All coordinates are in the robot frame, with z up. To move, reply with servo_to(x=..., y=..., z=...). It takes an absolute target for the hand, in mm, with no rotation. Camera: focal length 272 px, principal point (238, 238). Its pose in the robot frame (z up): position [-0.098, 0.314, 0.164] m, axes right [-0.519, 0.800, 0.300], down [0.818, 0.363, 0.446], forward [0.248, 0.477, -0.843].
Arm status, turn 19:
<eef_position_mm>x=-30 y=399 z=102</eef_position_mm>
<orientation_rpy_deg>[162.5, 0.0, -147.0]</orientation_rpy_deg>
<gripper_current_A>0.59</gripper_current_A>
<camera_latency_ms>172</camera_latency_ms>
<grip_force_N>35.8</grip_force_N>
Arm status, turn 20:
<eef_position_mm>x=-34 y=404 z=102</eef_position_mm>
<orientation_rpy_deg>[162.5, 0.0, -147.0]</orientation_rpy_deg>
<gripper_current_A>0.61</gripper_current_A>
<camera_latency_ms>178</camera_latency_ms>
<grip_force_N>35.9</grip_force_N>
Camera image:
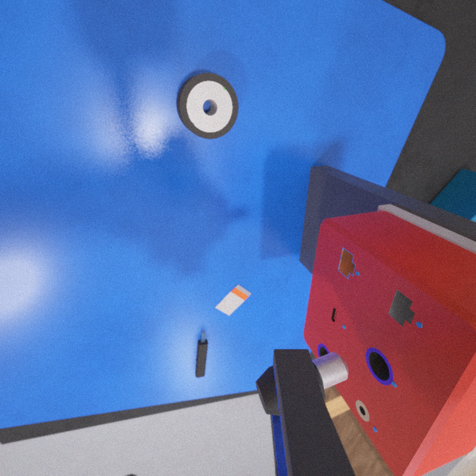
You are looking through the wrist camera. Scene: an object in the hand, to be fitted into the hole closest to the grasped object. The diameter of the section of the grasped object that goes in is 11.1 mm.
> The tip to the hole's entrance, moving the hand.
servo_to(x=-41, y=417, z=107)
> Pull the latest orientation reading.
[162.5, 0.0, -147.0]
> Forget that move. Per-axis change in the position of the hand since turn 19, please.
x=-4 y=5 z=0
